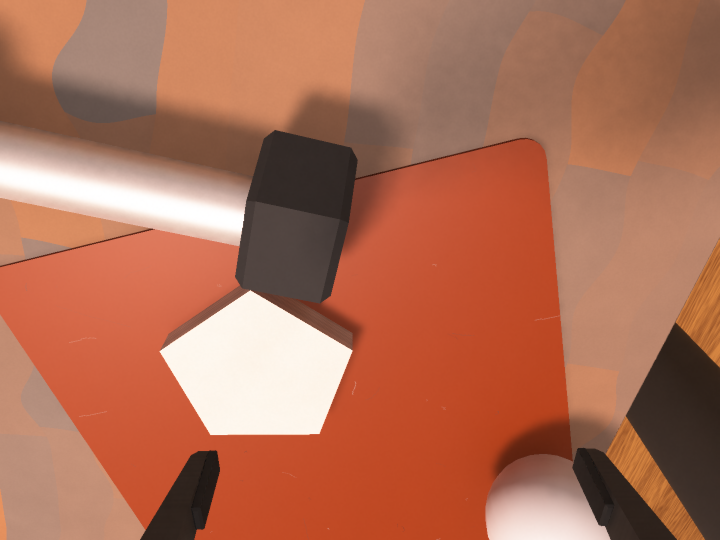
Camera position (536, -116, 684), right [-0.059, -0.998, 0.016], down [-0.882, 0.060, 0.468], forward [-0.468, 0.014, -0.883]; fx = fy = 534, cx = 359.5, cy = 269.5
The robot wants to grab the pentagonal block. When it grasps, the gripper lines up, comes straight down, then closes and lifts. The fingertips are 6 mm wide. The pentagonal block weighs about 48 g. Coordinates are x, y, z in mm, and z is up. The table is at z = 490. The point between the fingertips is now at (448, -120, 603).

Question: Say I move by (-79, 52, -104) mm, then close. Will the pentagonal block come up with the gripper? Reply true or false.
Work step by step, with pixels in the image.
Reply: Open fingertips: (186, 410) and (352, 410)
Their height above the table: 10 mm
Way in: clear.
The fingers overlap it by 3 mm from their tips.
Width at the pads: 57 mm
Once gripped, the pads press on it about 20° from head-on.
Weight: about 48 g
Center of mass: (261, 366), 22 mm horizontally from the middle of where it's gripped
The pads can hold that.
Answer: true

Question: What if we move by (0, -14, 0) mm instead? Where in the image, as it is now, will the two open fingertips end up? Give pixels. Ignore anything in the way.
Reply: (285, 455) and (640, 453)

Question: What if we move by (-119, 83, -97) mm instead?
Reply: (136, 489) and (294, 487)

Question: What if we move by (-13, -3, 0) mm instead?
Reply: (242, 501) and (578, 498)
